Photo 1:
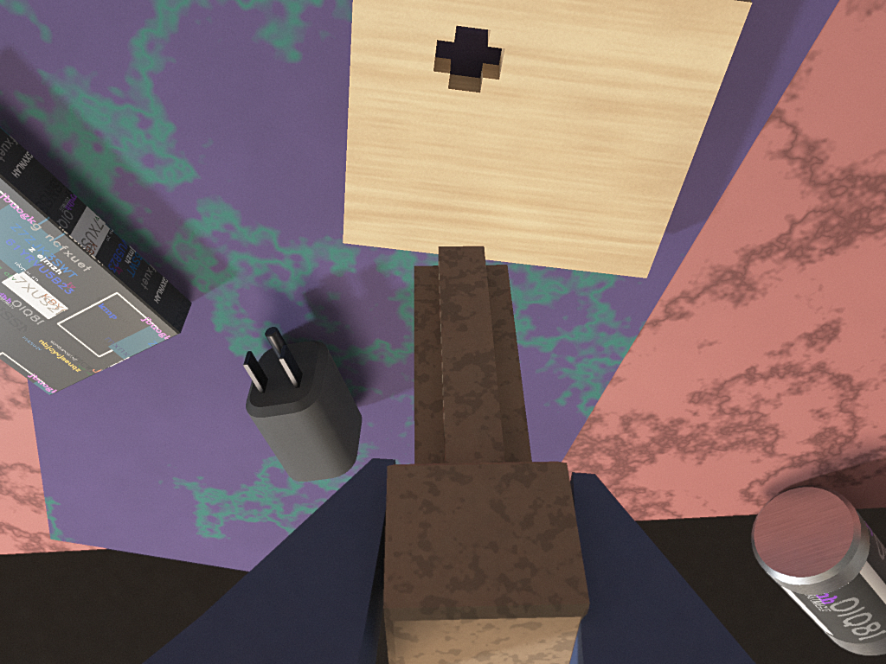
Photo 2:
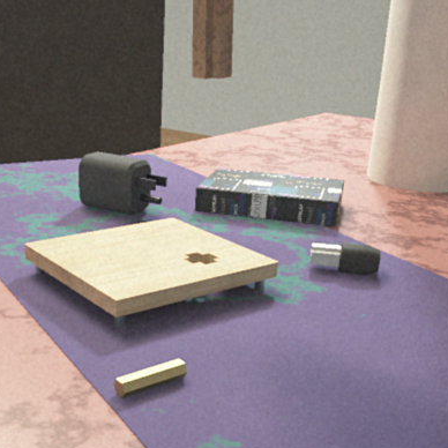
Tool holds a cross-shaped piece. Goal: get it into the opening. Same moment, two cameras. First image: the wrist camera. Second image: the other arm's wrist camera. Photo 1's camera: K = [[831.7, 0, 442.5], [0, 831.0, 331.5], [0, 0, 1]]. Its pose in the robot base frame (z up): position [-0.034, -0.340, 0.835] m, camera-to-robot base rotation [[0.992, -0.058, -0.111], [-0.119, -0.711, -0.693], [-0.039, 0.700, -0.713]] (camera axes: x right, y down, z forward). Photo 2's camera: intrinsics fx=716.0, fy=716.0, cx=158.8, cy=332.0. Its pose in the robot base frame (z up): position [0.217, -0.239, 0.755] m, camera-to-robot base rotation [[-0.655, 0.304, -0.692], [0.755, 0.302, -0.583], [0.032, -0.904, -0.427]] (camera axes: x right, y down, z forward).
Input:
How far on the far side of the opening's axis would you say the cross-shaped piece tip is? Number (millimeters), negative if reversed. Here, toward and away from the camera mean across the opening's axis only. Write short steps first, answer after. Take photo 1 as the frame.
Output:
Photo 1: tip at (460,282), opening at (468,60)
Photo 2: tip at (211,76), opening at (201,258)
Let g be the gap along the axis, d the offset away from photo 1's camera, and s the offset to the right in photo 1
s ≈ 0.0 mm
In photo 1 it looks 37.2 mm out along the axis: 0.44 g + 0.9 d = 37.2
In photo 2 it looks 78.8 mm out along the axis: 0.94 g + 0.23 d - 0.24 s = 78.8
Solving: g = 83.7 mm, d = 0.4 mm
So: 0.4
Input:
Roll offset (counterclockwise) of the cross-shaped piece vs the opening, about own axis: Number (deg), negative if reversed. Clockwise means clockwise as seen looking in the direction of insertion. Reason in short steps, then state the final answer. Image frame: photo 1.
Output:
Across its tip, its midline runs from (414,282) to (506,281)
Matched to the opening, that would run from (414,278) to (505,285)
So it's rolled about 6° counterclockwise
So: 6
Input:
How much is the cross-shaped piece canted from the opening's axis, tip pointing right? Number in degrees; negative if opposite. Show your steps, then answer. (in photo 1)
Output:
Tip at (460,282)
50 mm back along its center line: (475,529)
If it were straight, that would be at (451,528)
The difference has a component of 24.1 px right
At about 7.51 px/mm, that's 24.1 / 7.51 = 3.2 mm
Its tail end leans asin(3.2 / 50) = 4° that way, so its tip points left
So: -4
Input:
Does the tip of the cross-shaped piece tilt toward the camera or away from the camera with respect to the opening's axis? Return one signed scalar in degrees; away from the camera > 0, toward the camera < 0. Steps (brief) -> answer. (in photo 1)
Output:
Tip at (460,282)
50 mm back along its center line: (475,529)
If it were straight, that would be at (451,528)
The difference has a component of 0.3 px away from the camera
At about 4.11 px/mm, that's 0.3 / 4.11 = 0.1 mm
Its tail end leans asin(0.1 / 50) = 0° that way
So: 0
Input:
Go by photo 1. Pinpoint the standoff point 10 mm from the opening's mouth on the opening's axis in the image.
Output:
(467,79)
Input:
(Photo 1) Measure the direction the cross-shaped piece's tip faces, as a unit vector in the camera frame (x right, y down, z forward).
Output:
[-0.03, -0.70, 0.71]
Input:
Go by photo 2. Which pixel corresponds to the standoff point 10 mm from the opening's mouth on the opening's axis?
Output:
(202,238)
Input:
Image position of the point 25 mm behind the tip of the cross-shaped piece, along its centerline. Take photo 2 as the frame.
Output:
(212,13)
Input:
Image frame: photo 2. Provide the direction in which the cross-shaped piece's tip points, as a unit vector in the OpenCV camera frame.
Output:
[0.02, 0.89, 0.46]
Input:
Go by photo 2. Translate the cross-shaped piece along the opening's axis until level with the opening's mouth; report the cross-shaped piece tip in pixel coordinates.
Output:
(201,258)
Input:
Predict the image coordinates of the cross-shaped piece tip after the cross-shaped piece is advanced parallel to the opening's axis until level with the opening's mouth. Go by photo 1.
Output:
(468,60)
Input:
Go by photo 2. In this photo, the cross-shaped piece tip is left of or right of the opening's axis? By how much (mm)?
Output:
left, 0.1 mm
